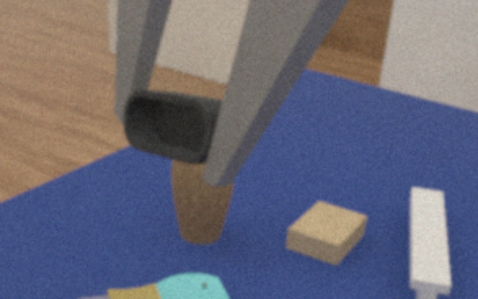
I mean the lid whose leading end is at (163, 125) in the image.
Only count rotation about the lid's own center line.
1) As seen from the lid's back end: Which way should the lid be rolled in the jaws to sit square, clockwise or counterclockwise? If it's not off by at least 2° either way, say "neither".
Counterclockwise

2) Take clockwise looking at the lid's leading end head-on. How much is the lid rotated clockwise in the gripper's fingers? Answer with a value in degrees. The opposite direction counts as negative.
-14.7

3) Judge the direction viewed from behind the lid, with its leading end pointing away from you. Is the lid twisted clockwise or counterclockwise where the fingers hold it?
Clockwise

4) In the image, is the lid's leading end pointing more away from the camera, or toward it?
Toward

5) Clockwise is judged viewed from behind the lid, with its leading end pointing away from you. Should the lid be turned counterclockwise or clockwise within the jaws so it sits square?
Counterclockwise
